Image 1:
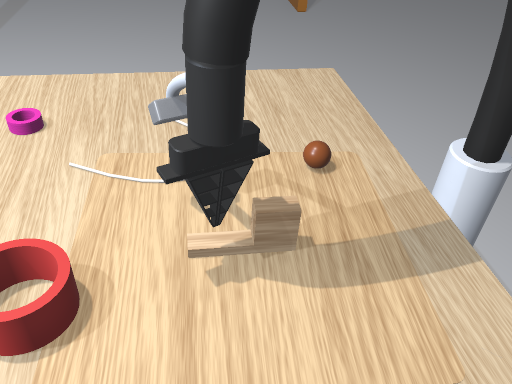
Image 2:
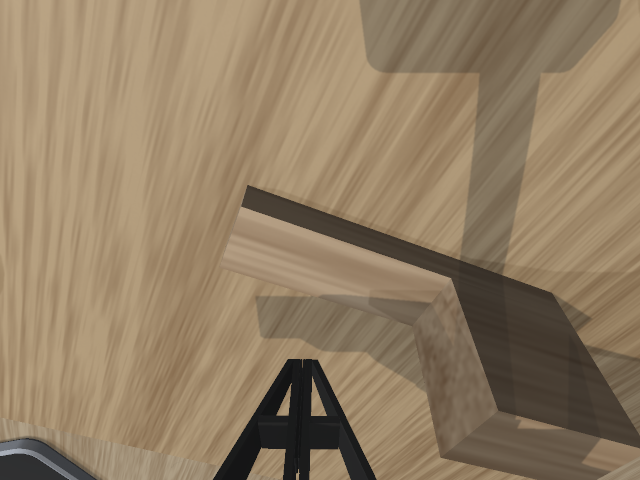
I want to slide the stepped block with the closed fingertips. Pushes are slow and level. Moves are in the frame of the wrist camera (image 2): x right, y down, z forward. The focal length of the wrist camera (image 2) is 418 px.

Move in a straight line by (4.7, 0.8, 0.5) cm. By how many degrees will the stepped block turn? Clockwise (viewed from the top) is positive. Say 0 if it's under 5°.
0

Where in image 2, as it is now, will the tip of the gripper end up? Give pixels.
(465, 388)

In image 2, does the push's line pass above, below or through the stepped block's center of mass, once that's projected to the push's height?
Through it
